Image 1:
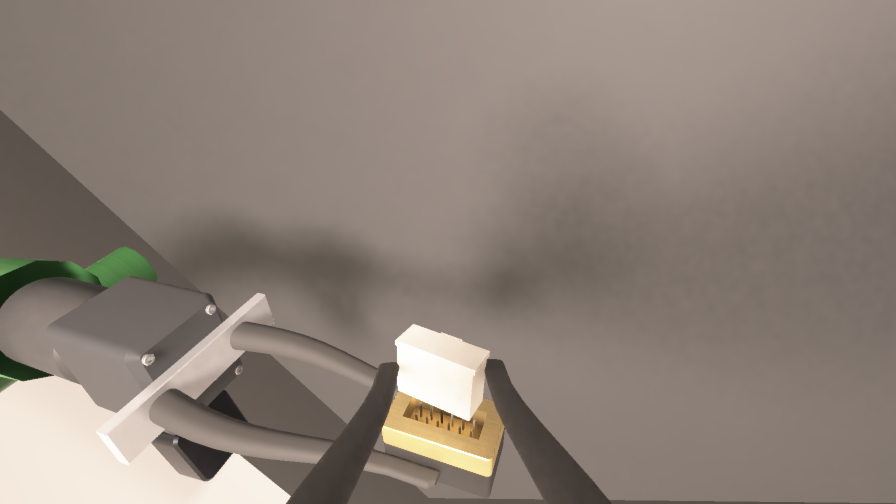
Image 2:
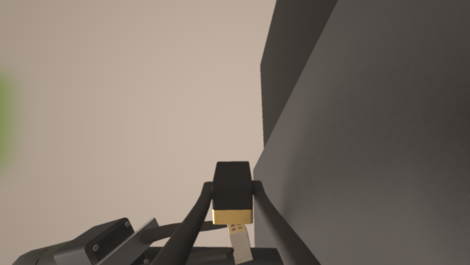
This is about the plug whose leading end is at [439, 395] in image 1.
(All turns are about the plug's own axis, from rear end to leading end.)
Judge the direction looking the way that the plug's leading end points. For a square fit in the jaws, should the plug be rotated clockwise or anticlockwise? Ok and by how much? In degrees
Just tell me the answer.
Anticlockwise, 30°
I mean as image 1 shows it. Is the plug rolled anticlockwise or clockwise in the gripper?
Clockwise
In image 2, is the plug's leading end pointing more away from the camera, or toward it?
Toward
